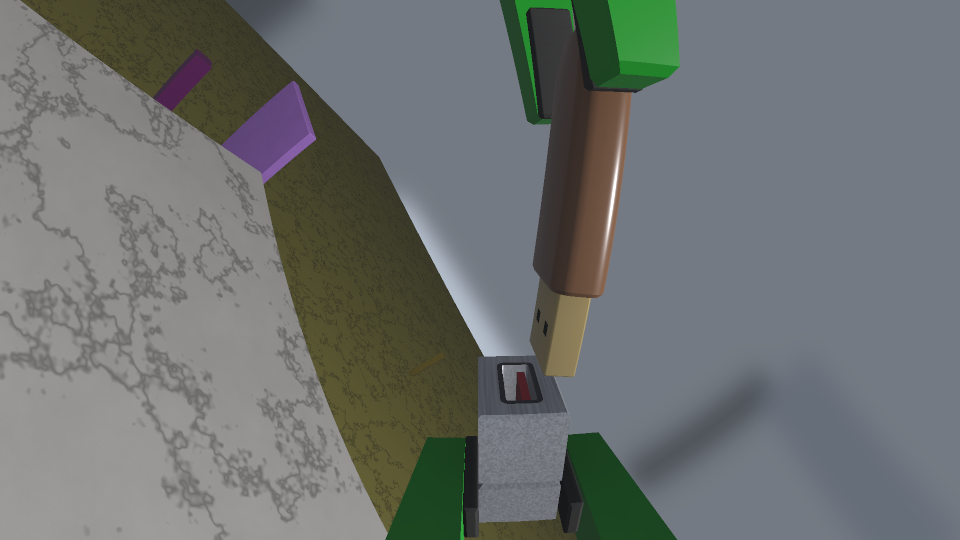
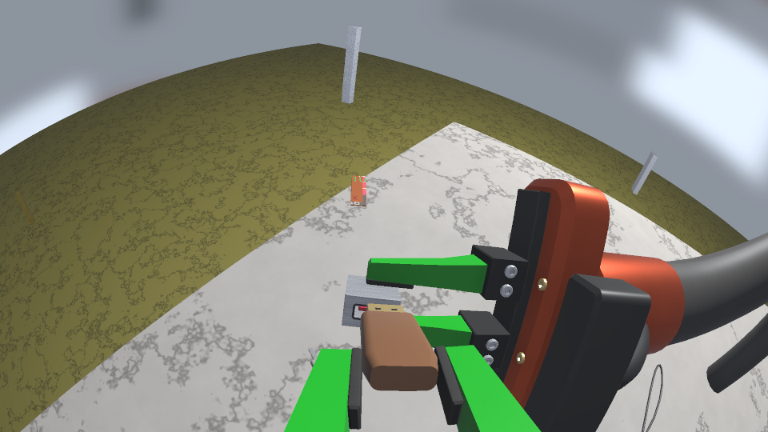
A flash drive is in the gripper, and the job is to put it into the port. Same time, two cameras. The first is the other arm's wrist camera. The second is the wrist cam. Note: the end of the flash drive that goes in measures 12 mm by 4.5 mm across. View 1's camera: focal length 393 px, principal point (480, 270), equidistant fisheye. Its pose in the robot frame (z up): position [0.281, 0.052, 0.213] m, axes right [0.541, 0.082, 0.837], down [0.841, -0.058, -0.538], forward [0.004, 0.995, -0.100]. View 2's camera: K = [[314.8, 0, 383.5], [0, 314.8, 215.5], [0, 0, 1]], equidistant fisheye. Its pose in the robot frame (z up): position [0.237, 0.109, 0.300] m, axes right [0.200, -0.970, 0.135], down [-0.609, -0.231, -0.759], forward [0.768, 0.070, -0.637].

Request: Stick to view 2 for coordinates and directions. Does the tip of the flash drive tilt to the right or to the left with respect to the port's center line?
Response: left
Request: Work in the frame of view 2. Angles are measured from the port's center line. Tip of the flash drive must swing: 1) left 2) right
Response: 2
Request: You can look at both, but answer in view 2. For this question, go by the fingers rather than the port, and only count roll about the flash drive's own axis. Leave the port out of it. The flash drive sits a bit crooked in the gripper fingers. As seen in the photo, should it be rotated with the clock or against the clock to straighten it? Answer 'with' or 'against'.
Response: against
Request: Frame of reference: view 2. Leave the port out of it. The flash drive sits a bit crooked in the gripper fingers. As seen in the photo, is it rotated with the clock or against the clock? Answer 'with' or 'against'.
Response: with
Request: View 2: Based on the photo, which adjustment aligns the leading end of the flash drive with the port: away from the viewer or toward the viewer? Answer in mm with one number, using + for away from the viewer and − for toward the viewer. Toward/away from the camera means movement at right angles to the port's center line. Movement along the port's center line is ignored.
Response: 3.3
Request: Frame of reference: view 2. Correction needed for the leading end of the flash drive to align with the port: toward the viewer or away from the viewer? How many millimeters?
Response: away, 3.3 mm
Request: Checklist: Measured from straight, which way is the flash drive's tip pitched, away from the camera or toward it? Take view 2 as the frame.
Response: The tip is pitched 7° away from the camera.
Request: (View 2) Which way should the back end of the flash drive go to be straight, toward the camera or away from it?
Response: Away from the camera, by 7°.
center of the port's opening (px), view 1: (518, 381)
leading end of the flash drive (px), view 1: (550, 358)
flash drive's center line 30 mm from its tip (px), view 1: (582, 152)
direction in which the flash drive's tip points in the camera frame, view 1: [-0.12, 0.97, 0.22]
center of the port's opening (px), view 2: (371, 313)
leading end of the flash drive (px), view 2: (384, 310)
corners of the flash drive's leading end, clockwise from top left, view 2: (367, 303), (401, 305), (400, 317), (366, 315)
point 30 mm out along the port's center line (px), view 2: (374, 357)
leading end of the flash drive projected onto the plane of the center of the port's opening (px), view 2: (383, 303)
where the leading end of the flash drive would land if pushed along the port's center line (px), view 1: (547, 391)
